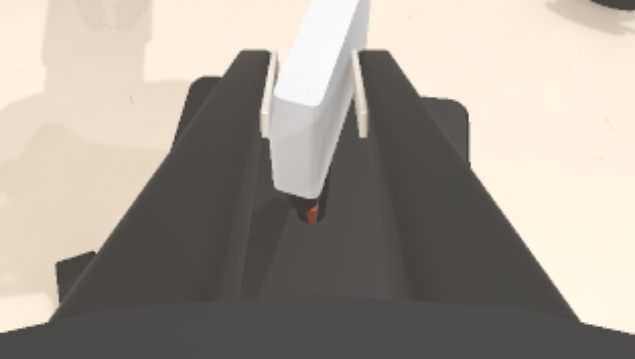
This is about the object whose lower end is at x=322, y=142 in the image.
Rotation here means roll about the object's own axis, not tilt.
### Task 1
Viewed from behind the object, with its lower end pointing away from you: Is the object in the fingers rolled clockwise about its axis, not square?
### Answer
yes
